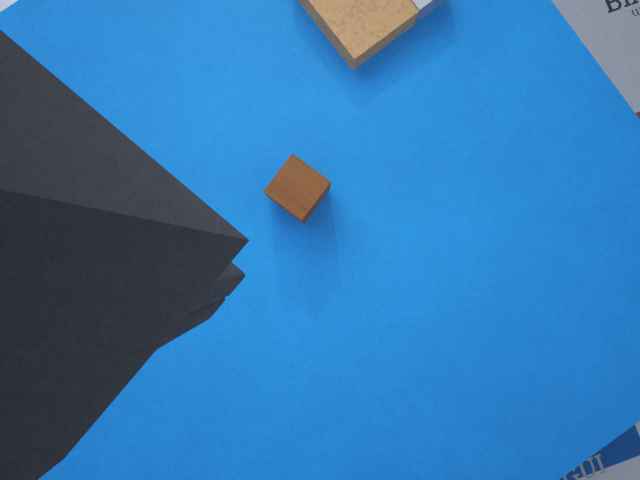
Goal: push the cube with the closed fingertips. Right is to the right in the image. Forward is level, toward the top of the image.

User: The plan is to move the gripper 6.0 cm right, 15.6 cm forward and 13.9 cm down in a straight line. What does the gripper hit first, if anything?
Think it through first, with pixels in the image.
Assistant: Path of the gripper's tip: [211, 283] to [379, 14]
Height above the table: 12.6 cm to -1.3 cm
After 17.9 cm, a finger hits the paintbrush at [361, 29].
Answer: The paintbrush
